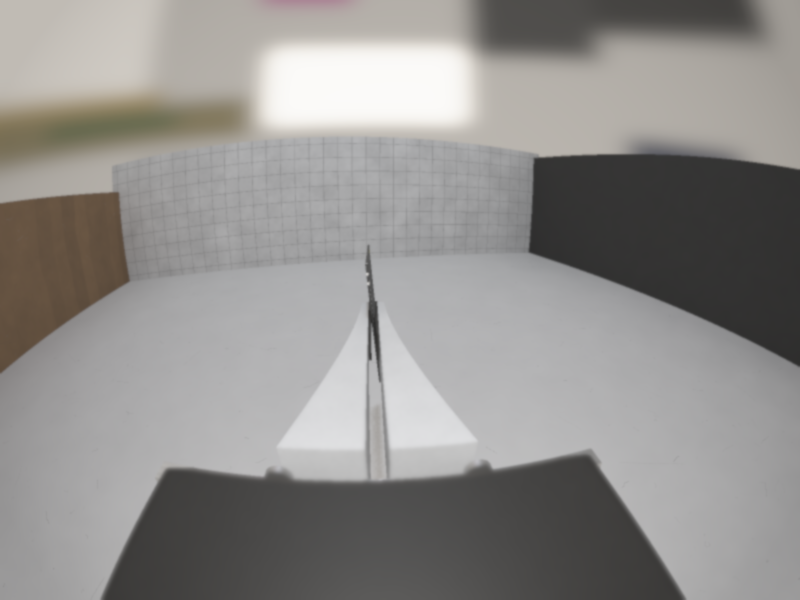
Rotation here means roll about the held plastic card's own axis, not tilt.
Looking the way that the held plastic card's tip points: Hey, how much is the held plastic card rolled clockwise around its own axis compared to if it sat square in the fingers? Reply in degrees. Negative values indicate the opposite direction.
-5

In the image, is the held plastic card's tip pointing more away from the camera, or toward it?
away

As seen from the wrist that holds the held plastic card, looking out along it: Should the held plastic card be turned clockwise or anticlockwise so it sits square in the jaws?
clockwise
